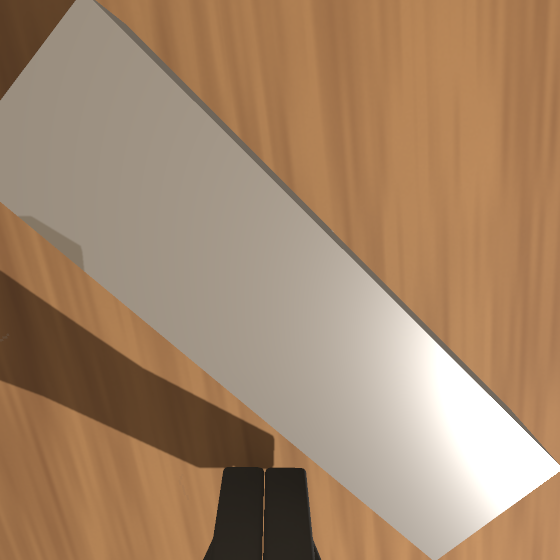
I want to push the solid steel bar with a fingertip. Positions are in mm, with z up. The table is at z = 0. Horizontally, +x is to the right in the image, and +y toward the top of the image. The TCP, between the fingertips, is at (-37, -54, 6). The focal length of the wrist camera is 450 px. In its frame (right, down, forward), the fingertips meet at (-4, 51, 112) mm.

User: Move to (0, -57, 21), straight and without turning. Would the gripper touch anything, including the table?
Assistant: Yes.
